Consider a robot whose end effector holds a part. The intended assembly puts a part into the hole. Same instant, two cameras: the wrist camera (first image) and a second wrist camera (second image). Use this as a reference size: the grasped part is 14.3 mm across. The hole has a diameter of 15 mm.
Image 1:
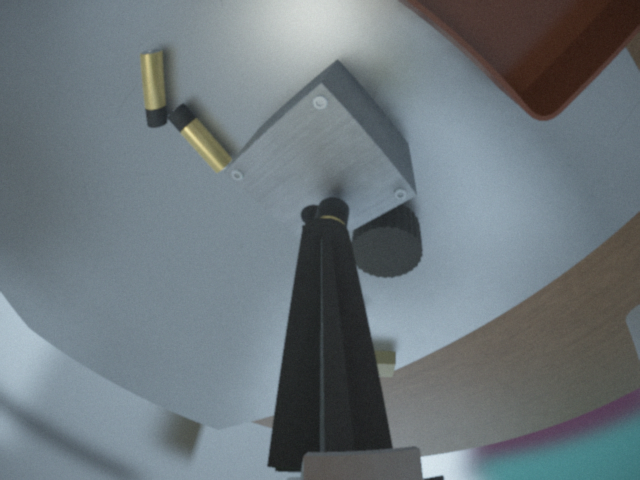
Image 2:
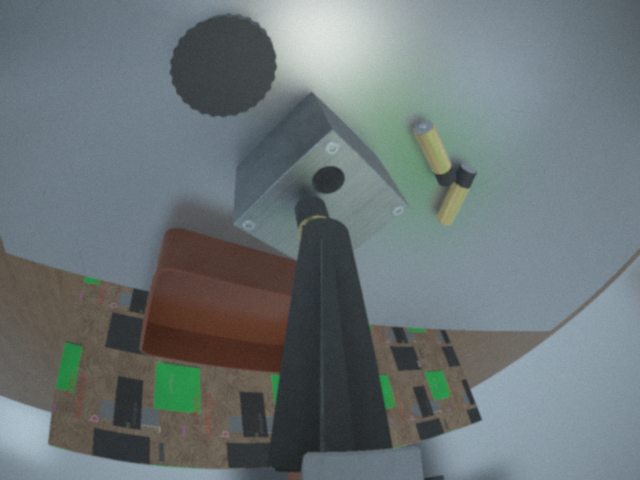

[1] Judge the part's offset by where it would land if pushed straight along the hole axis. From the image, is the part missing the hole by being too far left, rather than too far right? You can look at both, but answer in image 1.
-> No
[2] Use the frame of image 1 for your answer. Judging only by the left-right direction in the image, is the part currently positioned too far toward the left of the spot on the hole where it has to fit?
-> No
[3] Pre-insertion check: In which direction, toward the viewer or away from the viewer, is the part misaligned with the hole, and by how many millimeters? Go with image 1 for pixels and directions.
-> Toward the viewer, 11.7 mm
